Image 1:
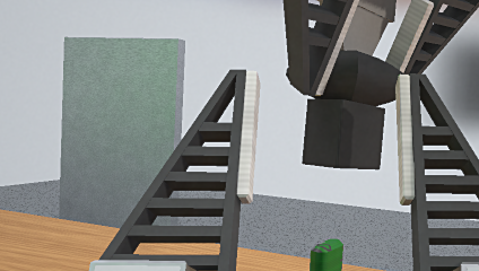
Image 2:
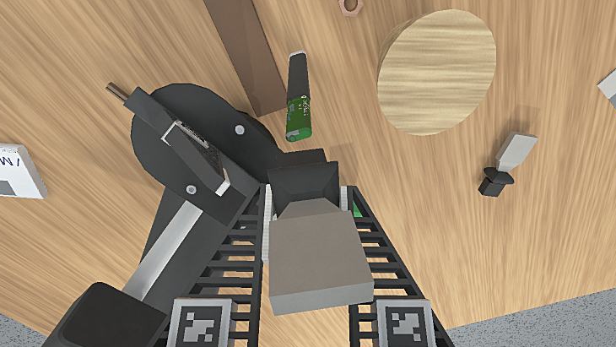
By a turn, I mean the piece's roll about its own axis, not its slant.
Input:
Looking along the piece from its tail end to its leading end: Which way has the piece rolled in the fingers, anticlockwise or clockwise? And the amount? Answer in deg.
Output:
Anticlockwise, 7°
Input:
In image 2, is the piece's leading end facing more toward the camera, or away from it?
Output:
Away
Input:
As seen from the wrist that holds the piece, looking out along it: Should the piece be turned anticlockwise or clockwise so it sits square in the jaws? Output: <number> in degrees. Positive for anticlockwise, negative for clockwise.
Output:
-7
